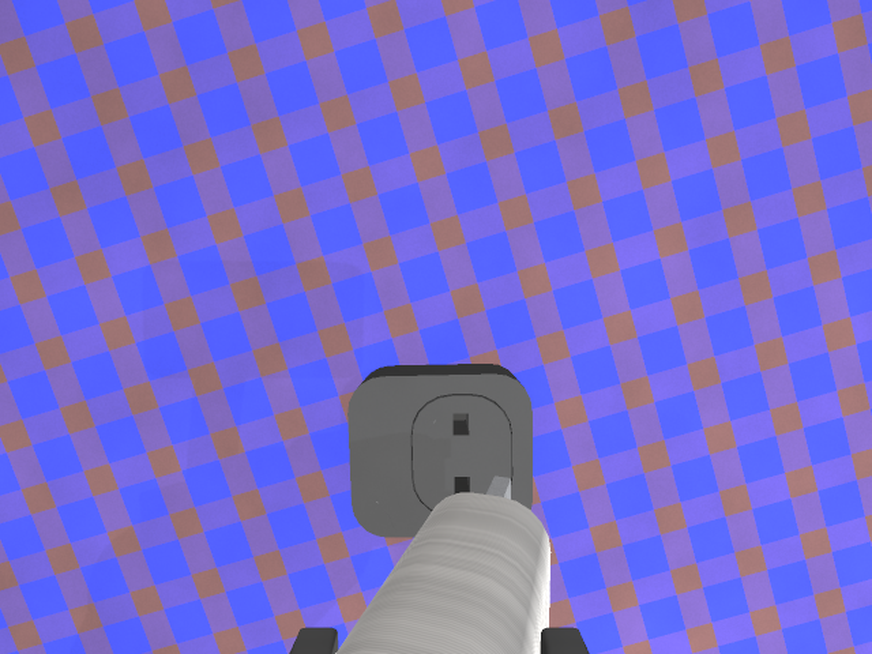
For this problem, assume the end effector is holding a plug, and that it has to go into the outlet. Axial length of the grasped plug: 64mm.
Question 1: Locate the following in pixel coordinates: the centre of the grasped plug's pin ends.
[502, 531]

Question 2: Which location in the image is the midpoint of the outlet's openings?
[461, 456]

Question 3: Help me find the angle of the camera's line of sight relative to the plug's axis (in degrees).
30.8

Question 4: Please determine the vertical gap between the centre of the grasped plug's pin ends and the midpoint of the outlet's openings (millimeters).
42.7

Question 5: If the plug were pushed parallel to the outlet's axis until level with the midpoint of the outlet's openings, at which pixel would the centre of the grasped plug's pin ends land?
[485, 465]

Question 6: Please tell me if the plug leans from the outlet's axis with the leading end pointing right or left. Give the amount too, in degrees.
17.4 deg right

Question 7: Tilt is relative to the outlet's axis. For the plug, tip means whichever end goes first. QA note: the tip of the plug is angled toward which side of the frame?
Right

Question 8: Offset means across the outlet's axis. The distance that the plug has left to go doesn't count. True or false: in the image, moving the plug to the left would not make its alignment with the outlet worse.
True

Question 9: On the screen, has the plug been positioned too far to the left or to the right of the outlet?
It has been positioned too far to the right.

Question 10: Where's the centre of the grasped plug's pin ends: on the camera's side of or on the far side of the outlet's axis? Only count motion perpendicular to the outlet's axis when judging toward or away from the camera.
Far side

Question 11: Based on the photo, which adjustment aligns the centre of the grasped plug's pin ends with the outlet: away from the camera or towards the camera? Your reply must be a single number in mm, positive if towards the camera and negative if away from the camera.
4.6

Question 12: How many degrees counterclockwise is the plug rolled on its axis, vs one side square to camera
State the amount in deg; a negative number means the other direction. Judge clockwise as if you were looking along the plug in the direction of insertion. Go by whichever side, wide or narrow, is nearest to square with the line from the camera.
16.5

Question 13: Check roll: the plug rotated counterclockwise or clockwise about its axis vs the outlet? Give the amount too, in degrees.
1.3 deg clockwise
